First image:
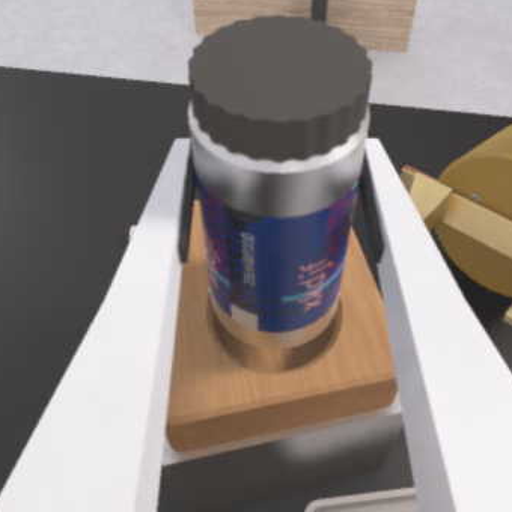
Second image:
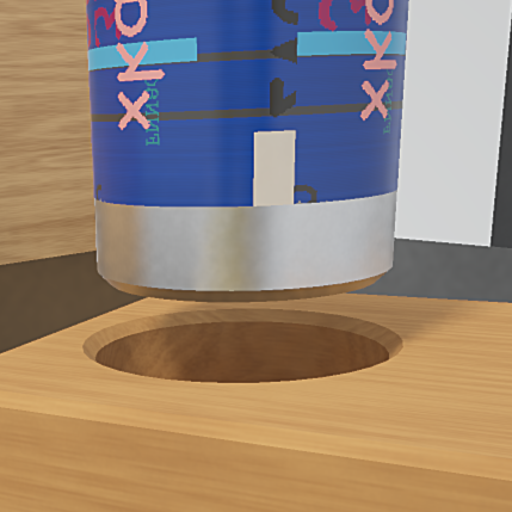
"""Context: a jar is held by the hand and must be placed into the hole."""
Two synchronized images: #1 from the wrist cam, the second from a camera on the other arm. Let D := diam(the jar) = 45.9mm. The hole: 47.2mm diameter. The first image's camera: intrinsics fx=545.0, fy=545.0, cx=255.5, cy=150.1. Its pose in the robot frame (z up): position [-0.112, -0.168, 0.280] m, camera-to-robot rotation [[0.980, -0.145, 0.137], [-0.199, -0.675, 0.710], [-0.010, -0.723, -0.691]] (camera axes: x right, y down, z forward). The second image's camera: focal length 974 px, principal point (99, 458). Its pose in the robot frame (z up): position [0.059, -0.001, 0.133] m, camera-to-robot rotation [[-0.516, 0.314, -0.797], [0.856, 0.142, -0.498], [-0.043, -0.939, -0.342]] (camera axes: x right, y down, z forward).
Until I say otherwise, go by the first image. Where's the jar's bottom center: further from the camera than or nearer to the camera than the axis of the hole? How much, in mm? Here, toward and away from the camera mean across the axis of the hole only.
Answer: 0 mm
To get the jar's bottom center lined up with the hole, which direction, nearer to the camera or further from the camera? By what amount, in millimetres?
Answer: 0 mm
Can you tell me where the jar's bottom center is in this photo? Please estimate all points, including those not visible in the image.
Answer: (274, 291)
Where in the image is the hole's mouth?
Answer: (274, 307)
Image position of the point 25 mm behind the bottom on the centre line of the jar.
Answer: (275, 250)
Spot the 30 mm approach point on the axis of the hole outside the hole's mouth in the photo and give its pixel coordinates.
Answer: (275, 261)
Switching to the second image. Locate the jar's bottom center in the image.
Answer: (242, 276)
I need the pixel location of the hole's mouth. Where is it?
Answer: (239, 340)
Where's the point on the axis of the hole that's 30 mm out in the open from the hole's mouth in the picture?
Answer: (240, 147)
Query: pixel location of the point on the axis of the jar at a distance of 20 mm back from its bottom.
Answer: (243, 144)
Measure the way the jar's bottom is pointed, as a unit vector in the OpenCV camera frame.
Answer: [0.04, 0.94, 0.34]
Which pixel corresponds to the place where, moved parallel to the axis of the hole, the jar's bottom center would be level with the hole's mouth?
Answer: (241, 340)
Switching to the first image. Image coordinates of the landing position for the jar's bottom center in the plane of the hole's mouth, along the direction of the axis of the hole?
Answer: (274, 306)
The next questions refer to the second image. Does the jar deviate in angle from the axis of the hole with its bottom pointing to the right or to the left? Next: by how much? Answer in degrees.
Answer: 0.0°
